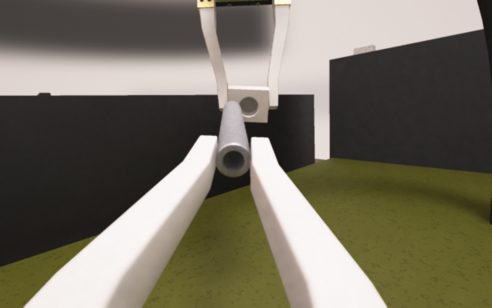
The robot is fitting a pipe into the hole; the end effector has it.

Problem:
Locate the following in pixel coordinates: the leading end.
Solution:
[232, 110]
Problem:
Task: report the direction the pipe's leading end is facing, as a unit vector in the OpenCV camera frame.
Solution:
[-0.06, -0.34, 0.94]
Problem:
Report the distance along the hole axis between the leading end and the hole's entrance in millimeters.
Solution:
Hard to tell from nearly end-on: roughly 0 to 17 mm. A side view would help.
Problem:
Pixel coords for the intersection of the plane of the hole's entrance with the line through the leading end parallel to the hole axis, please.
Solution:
[232, 107]
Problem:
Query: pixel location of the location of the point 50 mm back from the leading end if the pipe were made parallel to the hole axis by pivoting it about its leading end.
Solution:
[228, 125]
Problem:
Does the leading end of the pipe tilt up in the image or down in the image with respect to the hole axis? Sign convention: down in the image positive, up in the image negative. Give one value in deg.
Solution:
3
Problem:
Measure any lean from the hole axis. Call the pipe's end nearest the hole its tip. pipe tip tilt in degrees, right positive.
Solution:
-4
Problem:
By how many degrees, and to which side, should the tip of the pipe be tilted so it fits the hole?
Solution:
4° to the right
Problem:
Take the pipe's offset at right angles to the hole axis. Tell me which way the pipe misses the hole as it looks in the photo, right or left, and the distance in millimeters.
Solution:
Left, 16.1 millimeters
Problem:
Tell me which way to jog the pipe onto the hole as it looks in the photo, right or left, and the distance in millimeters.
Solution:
Right, 16.1 millimeters
